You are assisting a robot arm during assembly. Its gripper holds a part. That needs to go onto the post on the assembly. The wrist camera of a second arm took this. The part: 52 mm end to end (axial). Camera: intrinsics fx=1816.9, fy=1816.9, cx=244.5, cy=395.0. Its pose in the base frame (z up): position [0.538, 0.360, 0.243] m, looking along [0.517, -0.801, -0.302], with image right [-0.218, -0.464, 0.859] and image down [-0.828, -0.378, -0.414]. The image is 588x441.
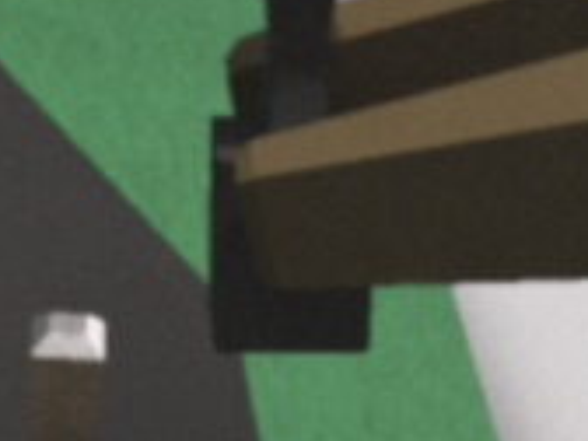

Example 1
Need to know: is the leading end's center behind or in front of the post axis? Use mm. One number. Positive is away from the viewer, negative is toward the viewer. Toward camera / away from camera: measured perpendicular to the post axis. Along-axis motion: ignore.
1.0
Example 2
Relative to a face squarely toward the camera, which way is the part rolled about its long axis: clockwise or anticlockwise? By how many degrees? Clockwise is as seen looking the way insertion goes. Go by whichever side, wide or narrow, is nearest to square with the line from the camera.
5 degrees anticlockwise
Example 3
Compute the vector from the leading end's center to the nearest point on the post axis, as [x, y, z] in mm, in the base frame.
[5.1, 11.9, -17.2]
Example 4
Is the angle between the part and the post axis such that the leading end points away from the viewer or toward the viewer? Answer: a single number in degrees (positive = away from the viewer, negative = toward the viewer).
-9
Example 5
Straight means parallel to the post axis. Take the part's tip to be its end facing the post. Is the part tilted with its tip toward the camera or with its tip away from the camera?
It's tilted 9° with its tip toward the camera.
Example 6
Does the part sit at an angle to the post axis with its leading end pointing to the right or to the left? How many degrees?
5 degrees right
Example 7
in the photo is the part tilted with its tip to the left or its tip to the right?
right
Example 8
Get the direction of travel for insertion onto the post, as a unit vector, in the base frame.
[-0.37, -0.71, -0.60]
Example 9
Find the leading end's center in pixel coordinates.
(286, 325)
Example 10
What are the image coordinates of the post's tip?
(68, 323)
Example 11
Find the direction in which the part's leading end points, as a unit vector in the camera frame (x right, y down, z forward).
[-0.02, 0.91, 0.42]
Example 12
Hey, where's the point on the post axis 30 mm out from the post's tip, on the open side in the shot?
(85, 41)
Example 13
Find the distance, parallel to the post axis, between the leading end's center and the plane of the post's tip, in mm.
1.8 mm
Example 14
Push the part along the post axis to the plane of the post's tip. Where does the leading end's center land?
(284, 340)
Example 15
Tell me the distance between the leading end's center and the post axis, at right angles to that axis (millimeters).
21.6
